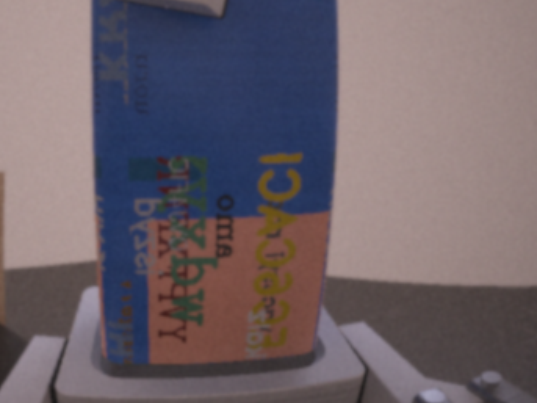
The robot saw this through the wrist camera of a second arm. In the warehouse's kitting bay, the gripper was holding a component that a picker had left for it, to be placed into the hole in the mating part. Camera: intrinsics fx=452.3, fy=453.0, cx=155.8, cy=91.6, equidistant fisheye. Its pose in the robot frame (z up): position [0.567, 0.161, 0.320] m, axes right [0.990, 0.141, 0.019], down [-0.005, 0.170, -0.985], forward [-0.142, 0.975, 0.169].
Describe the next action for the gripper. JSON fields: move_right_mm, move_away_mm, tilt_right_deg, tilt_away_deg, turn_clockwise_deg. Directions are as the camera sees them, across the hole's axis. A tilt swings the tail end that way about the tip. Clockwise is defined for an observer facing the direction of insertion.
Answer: {"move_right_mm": -0.1, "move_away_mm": 0.2, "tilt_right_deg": 0, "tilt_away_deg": 0, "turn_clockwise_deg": 0}

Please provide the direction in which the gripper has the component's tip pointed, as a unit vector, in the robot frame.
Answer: [-0.01, 0.23, -0.97]

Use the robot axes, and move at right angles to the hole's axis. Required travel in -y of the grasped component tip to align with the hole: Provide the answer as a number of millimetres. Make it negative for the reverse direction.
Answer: 0

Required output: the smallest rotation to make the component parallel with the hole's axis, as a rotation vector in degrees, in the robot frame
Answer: [0, 0, 0]

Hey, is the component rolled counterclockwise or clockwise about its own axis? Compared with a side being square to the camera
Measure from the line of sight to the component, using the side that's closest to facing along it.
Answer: counterclockwise

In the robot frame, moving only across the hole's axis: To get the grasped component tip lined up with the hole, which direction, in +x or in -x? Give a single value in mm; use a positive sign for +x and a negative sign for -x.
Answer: 0
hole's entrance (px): x=205, y=331
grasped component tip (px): x=206, y=326
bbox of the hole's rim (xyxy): [96, 293, 324, 372]
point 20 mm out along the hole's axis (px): x=208, y=260
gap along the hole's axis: 2 mm
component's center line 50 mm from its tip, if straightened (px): x=212, y=126
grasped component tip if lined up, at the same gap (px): x=206, y=326
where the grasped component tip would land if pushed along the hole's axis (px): x=206, y=331
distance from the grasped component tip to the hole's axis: 0 mm
